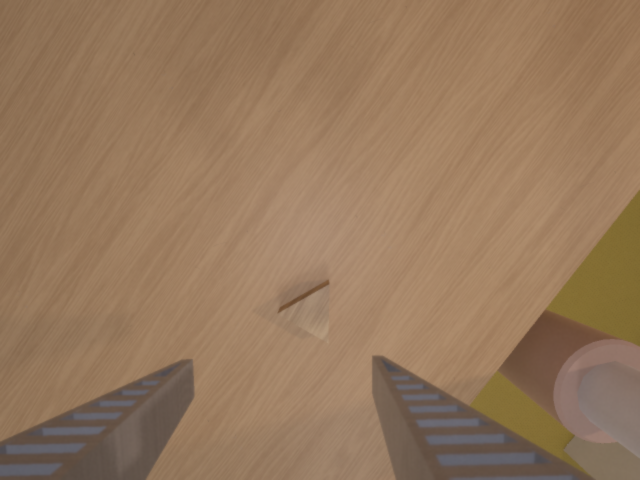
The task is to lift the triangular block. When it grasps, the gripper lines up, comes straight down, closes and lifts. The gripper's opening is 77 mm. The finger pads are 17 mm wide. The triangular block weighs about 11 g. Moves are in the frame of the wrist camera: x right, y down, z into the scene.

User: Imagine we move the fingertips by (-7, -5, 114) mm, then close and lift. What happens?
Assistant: It's held firmly, and lifts cleanly.
